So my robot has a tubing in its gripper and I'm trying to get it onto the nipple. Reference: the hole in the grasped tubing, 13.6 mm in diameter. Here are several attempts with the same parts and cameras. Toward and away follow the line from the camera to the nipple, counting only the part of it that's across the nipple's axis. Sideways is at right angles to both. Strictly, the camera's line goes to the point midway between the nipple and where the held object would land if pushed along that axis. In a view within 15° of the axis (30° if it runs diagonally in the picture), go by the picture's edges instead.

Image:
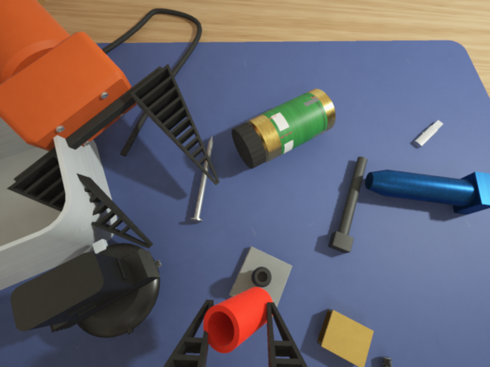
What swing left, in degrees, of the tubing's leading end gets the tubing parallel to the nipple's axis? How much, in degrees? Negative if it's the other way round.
30
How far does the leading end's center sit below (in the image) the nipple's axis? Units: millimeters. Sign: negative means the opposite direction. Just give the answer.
14.9
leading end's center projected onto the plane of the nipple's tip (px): x=255, y=301
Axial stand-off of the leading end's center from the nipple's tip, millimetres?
Unclear from nearly end-on: roughly 21 to 40 mm. A look from the side would help.

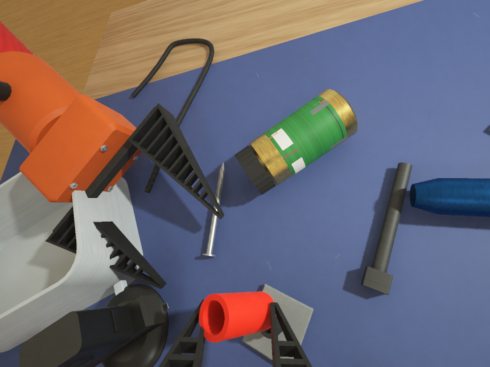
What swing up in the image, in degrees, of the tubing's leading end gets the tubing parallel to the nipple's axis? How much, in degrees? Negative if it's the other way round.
9
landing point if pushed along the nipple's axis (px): x=268, y=308
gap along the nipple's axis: 13.8 mm

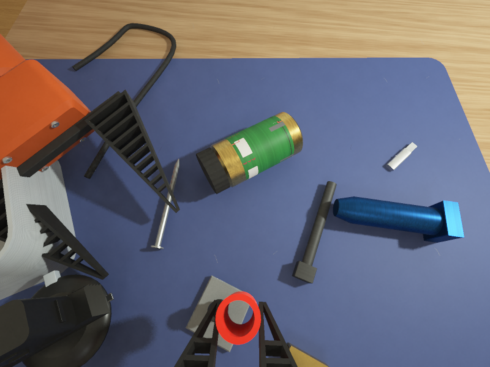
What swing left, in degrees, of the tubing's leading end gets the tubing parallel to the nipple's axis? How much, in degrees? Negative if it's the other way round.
1
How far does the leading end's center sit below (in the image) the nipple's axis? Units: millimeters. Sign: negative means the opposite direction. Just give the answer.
-3.8
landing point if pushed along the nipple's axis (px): x=240, y=305
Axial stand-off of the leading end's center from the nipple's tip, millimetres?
Unclear from nearly end-on: roughly 23 to 43 mm. A look from the side would help.

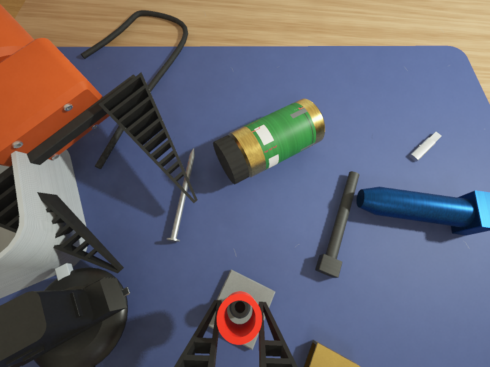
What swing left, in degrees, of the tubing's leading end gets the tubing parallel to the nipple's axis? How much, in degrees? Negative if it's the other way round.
0
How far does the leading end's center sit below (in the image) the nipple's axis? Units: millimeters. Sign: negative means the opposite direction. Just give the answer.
0.0
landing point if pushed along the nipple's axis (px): x=239, y=307
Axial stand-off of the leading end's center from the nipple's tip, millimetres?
Unclear from nearly end-on: roughly 11 to 29 mm. A look from the side would help.
